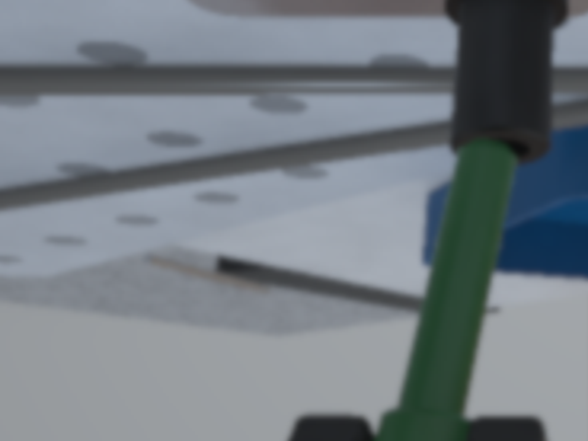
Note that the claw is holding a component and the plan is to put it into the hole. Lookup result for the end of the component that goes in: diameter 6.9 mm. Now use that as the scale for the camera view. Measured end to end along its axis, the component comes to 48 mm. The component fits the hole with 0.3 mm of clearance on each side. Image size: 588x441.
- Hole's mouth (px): (500, 149)
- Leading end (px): (489, 146)
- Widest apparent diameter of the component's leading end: 38 px
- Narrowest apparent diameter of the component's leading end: 14 px
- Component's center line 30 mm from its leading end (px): (429, 417)
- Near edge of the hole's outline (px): (501, 138)
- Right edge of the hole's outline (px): (530, 150)
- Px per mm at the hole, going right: 8.2
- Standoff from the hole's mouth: 2 mm
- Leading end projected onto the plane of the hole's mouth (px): (490, 130)

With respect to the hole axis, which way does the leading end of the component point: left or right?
Right

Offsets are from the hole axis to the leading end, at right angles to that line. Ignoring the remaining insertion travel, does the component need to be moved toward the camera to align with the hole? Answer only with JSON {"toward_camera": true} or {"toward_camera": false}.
{"toward_camera": false}

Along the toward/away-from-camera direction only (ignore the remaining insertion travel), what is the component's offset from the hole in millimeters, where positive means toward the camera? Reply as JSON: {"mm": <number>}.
{"mm": 6}
